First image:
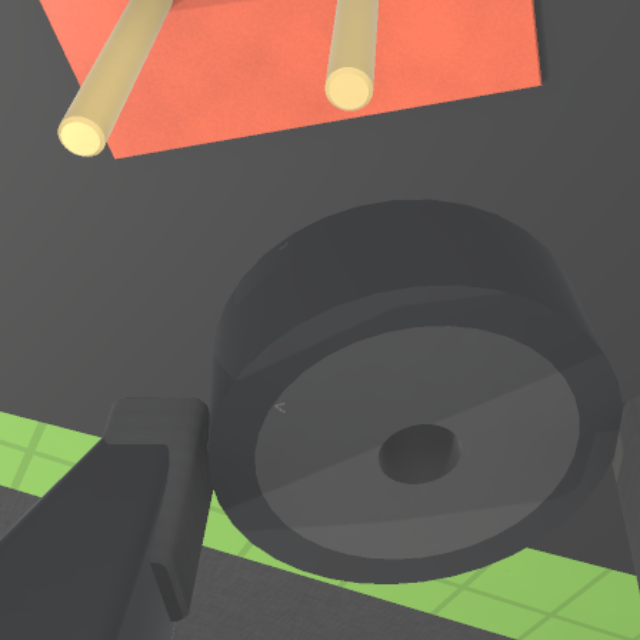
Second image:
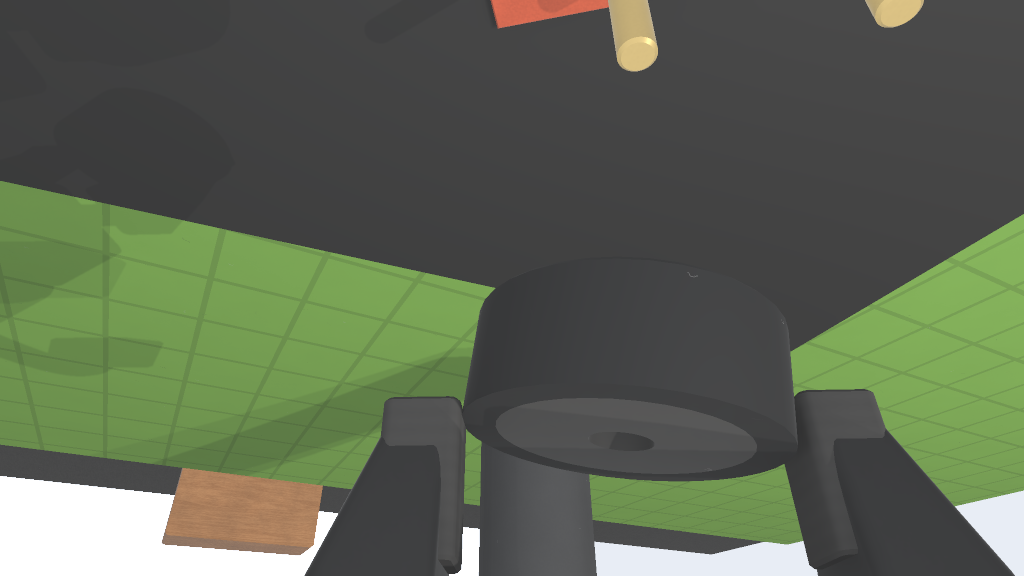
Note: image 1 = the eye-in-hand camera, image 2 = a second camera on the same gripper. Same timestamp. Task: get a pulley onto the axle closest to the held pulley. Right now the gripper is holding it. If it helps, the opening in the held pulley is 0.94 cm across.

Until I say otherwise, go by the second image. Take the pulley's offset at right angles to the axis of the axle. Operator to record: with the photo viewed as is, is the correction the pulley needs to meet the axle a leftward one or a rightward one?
Rightward
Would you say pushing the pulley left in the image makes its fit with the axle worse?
Yes
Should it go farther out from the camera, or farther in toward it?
Farther out from the camera, 3 mm.
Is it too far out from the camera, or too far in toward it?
Too far in toward the camera, 3 mm.
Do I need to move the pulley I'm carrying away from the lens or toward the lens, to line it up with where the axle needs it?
I need to move it away from the lens.
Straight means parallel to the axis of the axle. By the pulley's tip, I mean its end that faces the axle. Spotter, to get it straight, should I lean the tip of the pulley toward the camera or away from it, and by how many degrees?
Away from the camera, 2°
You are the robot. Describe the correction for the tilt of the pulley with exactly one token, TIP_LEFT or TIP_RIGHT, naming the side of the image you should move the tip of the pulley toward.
TIP_LEFT
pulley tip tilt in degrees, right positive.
9
